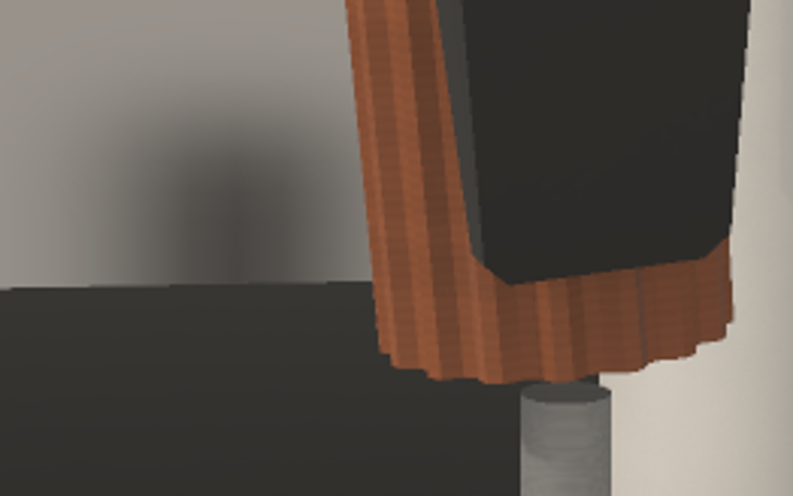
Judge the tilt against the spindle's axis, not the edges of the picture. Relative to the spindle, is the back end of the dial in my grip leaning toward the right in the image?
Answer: No
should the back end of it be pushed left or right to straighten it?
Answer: right
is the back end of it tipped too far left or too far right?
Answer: left
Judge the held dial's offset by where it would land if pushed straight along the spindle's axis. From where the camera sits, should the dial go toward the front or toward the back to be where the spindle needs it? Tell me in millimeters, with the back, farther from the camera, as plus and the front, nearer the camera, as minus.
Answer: -2 mm
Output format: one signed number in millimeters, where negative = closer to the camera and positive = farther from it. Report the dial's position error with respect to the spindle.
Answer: 2
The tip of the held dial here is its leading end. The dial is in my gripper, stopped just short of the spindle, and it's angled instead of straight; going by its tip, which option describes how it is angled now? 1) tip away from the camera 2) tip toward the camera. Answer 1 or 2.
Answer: 1
